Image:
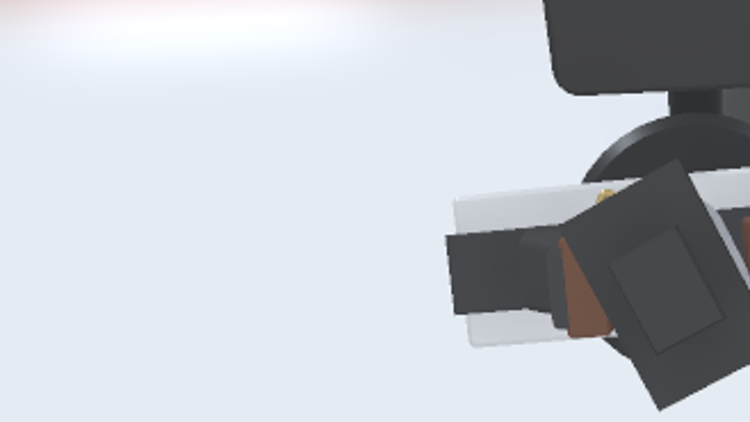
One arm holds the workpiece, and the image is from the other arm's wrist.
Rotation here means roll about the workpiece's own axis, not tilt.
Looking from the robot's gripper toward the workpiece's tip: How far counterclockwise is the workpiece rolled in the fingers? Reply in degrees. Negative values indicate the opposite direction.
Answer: -23.6
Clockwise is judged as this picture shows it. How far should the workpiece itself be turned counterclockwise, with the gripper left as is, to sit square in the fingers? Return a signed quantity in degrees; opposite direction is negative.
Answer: -23.6
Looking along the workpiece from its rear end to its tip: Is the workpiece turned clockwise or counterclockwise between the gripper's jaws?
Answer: Clockwise
